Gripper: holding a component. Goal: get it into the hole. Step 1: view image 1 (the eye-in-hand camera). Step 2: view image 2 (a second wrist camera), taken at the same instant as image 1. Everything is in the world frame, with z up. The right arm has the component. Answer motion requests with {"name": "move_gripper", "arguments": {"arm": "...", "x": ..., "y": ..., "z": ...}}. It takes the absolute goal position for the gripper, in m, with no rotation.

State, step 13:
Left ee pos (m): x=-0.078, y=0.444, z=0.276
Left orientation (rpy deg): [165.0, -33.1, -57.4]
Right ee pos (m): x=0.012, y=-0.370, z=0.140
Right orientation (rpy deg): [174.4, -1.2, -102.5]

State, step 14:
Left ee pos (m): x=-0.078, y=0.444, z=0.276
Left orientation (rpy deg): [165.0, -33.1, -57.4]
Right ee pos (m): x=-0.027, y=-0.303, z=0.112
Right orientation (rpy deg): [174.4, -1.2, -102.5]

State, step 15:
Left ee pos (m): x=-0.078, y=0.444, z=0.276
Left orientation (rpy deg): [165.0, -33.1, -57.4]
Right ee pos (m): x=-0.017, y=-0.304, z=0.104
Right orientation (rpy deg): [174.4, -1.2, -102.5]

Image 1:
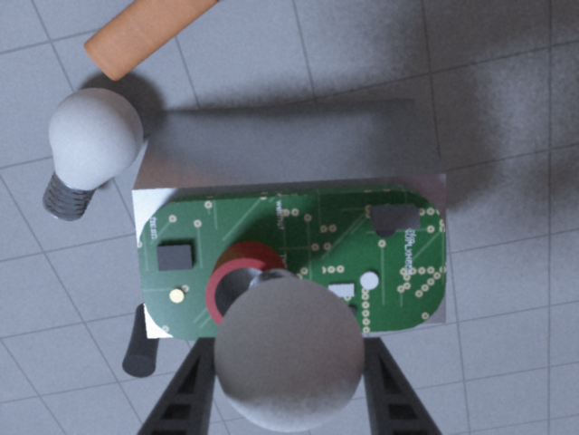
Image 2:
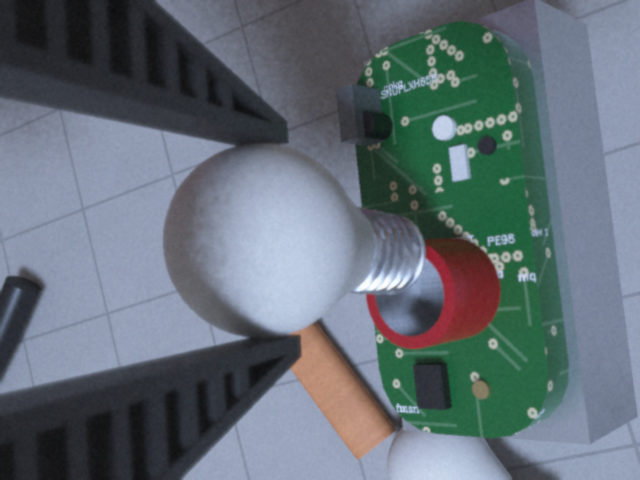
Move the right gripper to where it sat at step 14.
{"name": "move_gripper", "arguments": {"arm": "right", "x": -0.027, "y": -0.303, "z": 0.112}}
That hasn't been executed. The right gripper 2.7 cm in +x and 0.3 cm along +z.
{"name": "move_gripper", "arguments": {"arm": "right", "x": 0.010, "y": -0.304, "z": 0.107}}
